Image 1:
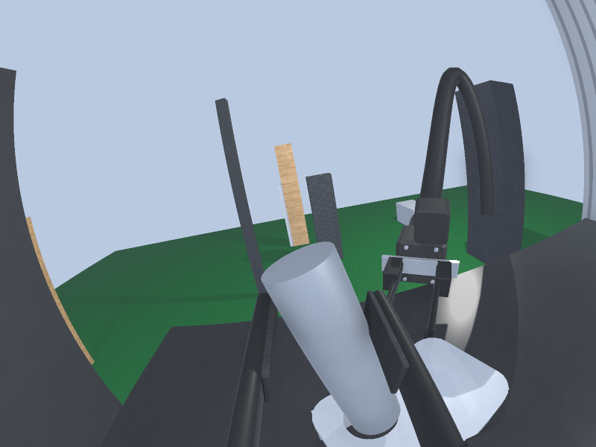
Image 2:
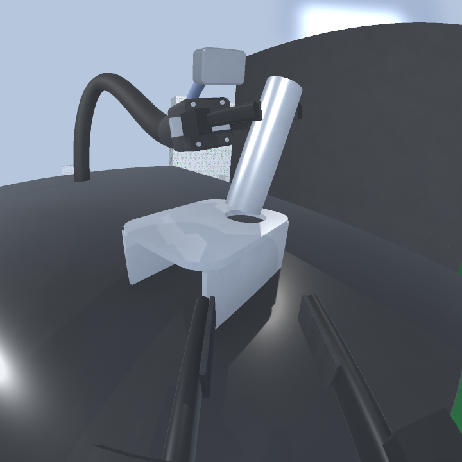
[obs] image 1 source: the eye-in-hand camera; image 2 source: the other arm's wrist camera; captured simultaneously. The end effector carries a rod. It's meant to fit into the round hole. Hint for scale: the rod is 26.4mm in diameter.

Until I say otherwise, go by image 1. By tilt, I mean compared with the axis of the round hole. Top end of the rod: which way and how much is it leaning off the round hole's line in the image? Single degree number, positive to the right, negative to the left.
-15°
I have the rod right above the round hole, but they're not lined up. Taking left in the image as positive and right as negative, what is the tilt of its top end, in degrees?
15°
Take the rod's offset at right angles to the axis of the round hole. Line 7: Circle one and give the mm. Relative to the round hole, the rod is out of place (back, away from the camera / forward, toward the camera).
Forward, toward the camera, 1.5 mm
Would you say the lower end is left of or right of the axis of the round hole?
Right
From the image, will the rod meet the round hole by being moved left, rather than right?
Yes
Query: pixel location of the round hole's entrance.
(371, 416)
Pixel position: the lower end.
(375, 413)
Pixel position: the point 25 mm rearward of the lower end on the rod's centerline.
(362, 389)
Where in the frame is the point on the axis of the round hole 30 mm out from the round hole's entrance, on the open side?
(372, 386)
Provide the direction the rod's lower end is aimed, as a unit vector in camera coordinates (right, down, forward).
[0.43, 0.89, 0.15]
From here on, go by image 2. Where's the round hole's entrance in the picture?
(245, 215)
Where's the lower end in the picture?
(242, 208)
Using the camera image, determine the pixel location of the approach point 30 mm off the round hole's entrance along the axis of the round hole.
(249, 174)
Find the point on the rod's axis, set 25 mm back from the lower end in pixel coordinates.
(254, 174)
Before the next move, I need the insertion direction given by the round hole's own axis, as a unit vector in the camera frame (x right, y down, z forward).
[-0.07, 0.93, 0.37]
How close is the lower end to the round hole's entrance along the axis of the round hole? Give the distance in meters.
0.0053 m
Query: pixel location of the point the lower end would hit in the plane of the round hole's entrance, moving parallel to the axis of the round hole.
(242, 215)
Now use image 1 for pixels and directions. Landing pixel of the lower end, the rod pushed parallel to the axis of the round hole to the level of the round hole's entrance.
(375, 418)
